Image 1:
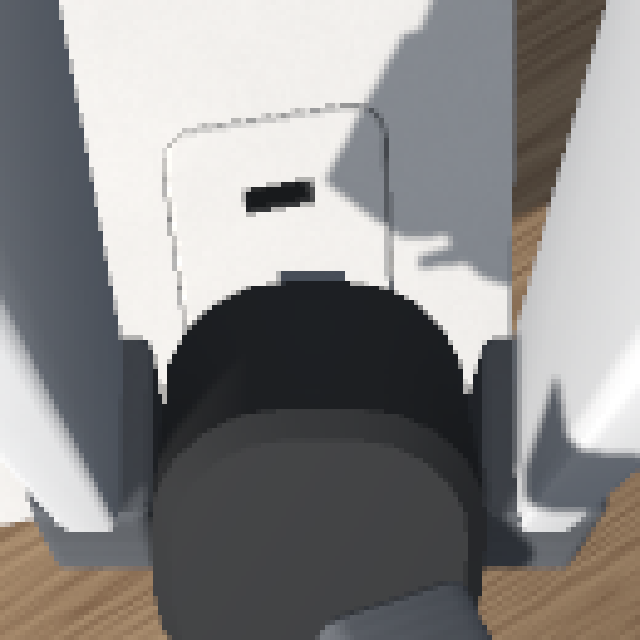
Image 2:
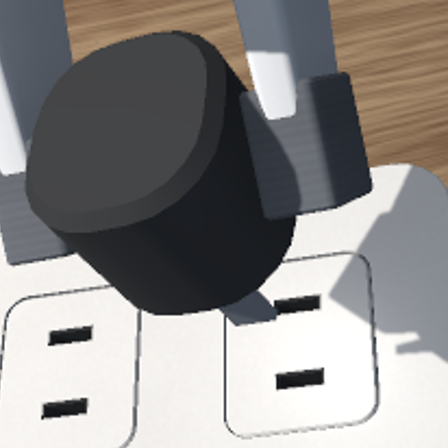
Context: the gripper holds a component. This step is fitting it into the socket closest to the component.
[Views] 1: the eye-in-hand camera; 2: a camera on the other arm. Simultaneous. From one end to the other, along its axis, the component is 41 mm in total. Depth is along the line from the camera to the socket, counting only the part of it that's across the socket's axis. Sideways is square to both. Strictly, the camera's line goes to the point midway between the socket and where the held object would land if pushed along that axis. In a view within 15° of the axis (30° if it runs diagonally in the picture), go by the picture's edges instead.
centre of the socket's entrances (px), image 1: (284, 253)
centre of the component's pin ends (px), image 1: (310, 337)
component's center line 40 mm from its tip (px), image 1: (318, 568)
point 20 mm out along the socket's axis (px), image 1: (321, 336)
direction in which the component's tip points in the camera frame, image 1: [0.00, -0.66, 0.75]
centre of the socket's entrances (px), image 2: (298, 341)
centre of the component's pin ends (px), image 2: (260, 279)
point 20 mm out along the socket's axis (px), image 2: (267, 277)
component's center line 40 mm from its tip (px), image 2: (122, 125)
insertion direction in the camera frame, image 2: [0.24, 0.57, 0.79]
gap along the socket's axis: 19.8 mm
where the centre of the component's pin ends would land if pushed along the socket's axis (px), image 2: (292, 342)
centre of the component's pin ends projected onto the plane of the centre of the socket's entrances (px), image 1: (275, 254)
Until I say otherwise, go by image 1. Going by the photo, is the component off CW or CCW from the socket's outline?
It's off 5.1° CW.
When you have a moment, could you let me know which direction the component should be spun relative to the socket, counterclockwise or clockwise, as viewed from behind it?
Counterclockwise
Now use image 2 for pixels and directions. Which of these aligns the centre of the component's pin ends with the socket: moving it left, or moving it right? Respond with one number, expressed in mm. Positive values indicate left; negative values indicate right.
-1.0
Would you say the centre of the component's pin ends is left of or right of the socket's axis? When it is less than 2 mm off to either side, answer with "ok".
ok
